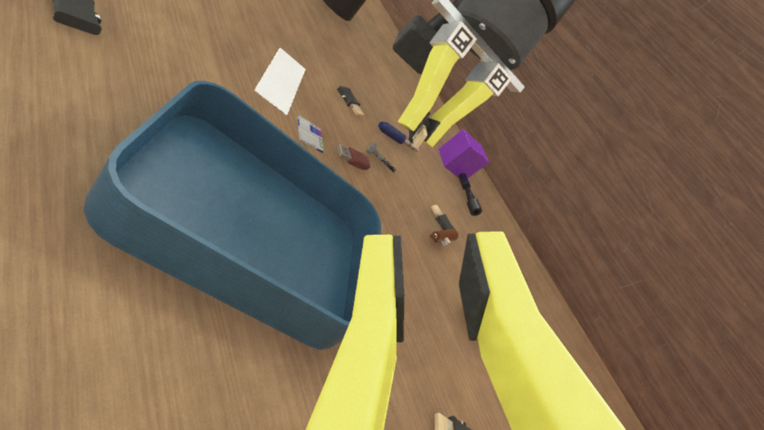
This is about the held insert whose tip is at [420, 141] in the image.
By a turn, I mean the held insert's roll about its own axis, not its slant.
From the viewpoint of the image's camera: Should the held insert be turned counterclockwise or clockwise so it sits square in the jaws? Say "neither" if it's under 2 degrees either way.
clockwise
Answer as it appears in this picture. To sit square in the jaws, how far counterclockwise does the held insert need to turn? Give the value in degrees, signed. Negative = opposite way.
-12.4
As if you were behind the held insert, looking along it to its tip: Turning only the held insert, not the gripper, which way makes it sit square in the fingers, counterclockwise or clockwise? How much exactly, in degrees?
counterclockwise, 12.4 degrees
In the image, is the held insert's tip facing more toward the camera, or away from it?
toward
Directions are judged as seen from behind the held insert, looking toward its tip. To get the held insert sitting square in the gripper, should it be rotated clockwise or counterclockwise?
counterclockwise
